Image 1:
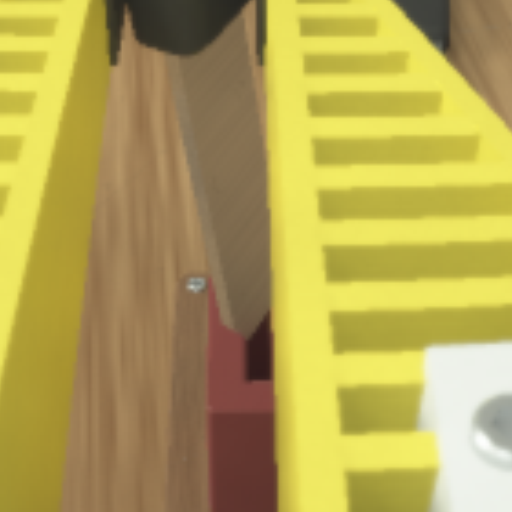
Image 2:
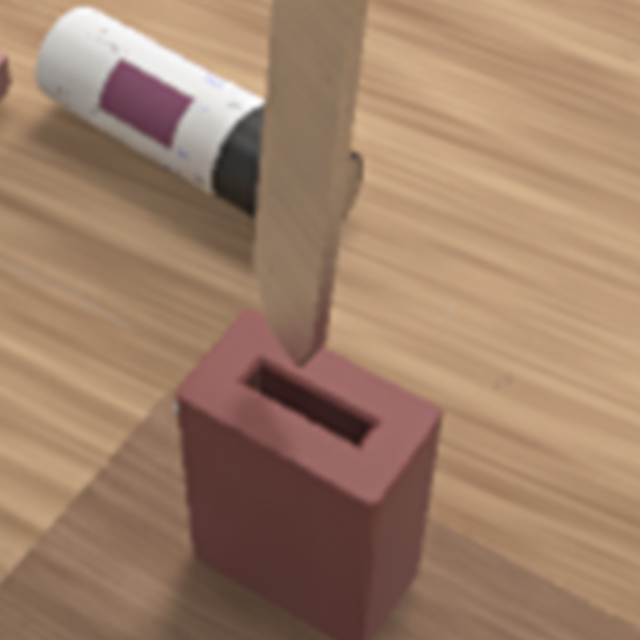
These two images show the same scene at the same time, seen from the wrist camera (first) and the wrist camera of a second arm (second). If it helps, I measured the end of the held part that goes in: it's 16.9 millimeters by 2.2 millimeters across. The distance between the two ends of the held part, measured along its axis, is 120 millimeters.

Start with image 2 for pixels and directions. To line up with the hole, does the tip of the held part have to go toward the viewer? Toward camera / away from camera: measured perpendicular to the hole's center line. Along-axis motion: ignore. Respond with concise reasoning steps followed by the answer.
Image 2: tip at (285, 344), hole at (308, 401)
Image 1: tip at (258, 320), hole at (259, 337)
Let g be the gap along the axis, d the offset away from image 2's camera, and s the offset to the right in image 2
s ≈ -3.3 mm
In image 2 it looks 7.6 mm out along the axis: 0.56 g + 0.83 d + 0.01 s = 7.6
In image 1 it looks 3.0 mm out along the axis: 0.64 g - 0.44 d + 0.63 s = 3.0
Solving: g = 9.7 mm, d = 2.6 mm
Answer: yes
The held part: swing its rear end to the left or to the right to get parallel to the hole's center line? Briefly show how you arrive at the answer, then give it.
Tip at (285, 344)
50 mm back along its center line: (314, 40)
If it were straight, that would be at (283, 72)
The difference has a component of 31.0 px to the right
At about 9.03 px/mm, that's 31.0 / 9.03 = 3.4 mm
Its rear end leans asin(3.4 / 50) = 4° that way, so its tip points to the left
Answer: left
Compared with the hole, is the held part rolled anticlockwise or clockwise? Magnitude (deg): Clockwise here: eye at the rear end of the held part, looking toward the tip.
30 deg clockwise
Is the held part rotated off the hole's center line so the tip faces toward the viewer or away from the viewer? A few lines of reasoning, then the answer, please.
If it were straight, the held part would be seen about 36° from end-on
It's seen about 43° from end-on
Its rear end leans 43 - 36 = 7° away from the viewer, so its tip points toward the viewer
Answer: toward
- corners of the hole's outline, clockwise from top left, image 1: (246, 299), (270, 299), (273, 378), (247, 378)
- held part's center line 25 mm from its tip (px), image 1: (239, 220)
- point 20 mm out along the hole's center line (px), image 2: (310, 313)
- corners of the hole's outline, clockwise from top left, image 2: (260, 360), (376, 422), (358, 445), (242, 381)
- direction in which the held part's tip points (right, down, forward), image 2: [-0.04, 0.74, 0.68]
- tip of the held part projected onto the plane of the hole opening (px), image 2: (285, 386)
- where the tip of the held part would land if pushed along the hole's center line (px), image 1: (257, 355)
